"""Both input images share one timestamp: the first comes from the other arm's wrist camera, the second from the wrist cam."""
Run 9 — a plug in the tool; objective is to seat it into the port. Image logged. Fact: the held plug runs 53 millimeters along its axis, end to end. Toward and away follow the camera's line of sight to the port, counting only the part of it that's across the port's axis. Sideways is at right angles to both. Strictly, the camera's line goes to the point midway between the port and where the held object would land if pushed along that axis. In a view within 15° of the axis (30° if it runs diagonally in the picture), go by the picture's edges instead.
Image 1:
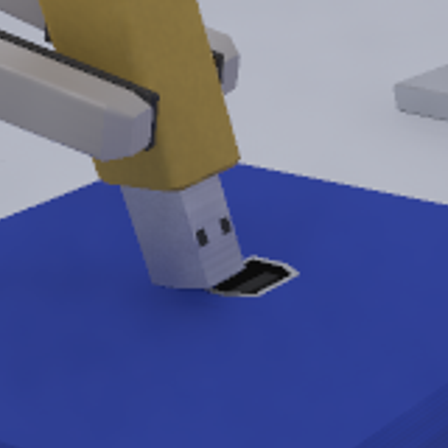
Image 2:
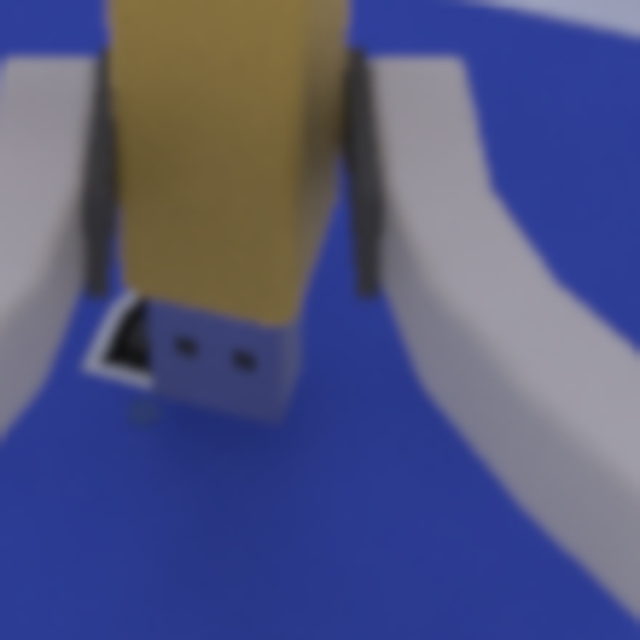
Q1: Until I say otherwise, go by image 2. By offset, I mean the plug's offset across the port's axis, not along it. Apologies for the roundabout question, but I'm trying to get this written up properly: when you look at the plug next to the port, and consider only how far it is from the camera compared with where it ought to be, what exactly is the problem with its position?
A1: It's too close to the camera

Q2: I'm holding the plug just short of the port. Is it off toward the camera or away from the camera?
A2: It's off toward the camera.

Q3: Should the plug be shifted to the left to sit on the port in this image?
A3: Yes

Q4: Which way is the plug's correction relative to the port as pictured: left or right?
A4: Left

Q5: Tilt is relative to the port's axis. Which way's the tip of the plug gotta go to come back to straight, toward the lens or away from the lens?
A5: Toward

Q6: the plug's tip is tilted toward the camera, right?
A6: no

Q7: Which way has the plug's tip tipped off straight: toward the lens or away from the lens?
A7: Away from the lens, by 2°.
